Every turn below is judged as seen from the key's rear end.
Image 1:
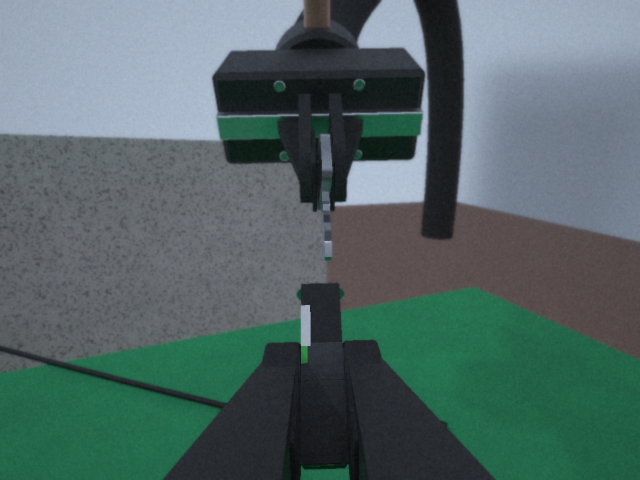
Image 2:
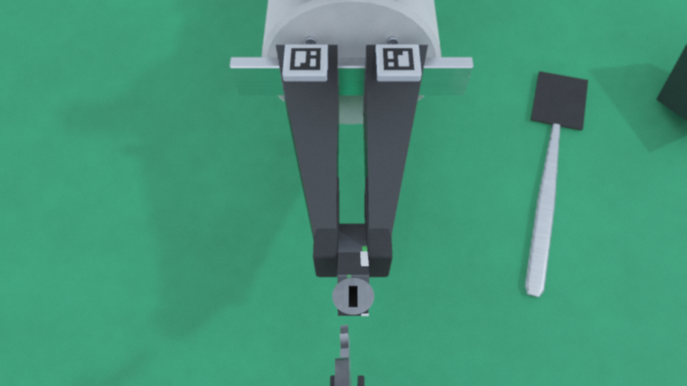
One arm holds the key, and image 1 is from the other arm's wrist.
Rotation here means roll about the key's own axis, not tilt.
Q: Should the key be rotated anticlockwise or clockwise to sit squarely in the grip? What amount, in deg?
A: Clockwise, 5.5°
